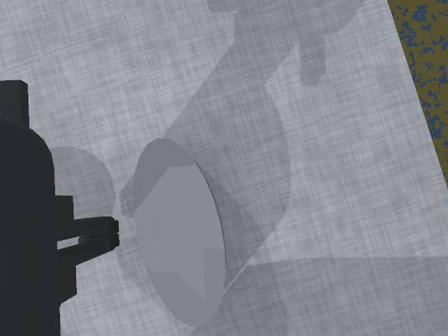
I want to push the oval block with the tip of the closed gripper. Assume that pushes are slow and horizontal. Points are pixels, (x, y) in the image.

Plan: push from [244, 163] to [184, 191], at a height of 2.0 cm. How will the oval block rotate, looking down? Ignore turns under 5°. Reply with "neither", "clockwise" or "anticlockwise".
anticlockwise
